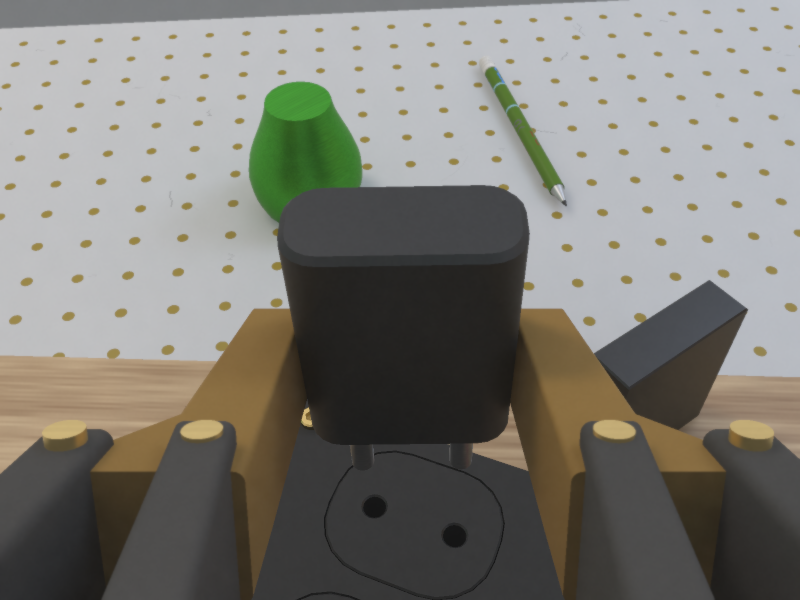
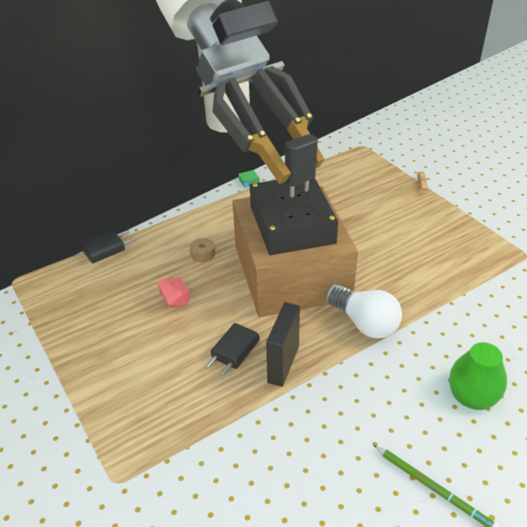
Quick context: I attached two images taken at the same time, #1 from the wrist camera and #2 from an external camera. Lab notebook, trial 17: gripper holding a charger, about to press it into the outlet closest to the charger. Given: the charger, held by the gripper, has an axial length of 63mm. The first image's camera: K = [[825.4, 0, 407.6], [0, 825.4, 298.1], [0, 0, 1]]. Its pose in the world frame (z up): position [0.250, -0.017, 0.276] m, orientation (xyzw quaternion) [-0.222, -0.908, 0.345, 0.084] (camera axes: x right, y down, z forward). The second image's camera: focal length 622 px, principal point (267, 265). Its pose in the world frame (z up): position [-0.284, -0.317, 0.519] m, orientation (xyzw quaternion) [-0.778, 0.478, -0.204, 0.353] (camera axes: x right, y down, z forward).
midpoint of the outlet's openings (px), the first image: (414, 520)
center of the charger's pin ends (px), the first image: (411, 461)
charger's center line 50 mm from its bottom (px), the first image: (405, 285)
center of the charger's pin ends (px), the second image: (299, 193)
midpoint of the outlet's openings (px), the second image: (299, 215)
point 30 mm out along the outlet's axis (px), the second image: (299, 192)
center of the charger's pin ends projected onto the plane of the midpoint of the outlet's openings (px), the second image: (298, 214)
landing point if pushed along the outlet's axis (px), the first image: (411, 526)
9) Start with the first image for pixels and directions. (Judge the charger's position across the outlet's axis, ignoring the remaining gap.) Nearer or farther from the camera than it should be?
nearer
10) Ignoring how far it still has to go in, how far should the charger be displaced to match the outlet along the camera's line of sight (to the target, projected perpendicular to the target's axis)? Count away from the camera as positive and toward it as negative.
+1.3 mm
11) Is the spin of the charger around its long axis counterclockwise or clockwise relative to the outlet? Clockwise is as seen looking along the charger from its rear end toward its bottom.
counterclockwise
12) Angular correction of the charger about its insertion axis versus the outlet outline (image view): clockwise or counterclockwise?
clockwise
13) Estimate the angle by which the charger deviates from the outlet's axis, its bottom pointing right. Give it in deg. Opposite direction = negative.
+1
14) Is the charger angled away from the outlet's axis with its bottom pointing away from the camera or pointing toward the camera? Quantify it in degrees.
toward, 1°
